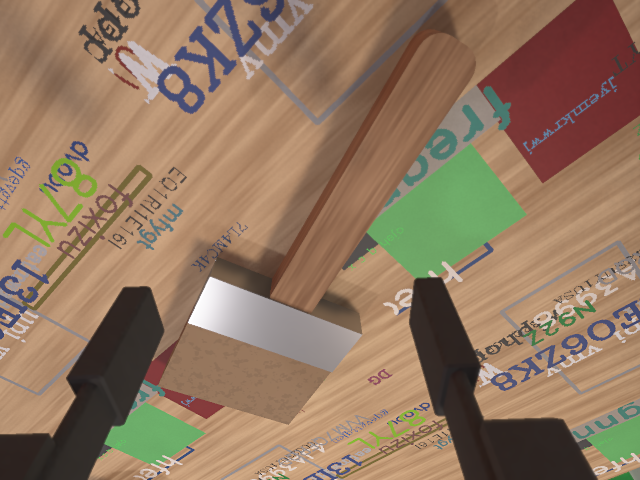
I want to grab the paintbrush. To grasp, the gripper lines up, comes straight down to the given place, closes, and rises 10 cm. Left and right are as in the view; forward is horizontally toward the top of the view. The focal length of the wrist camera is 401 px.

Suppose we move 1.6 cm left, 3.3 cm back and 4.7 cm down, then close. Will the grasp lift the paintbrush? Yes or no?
Yes

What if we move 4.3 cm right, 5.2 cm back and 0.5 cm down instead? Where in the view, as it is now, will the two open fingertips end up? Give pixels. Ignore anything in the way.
[322, 411] and [514, 405]
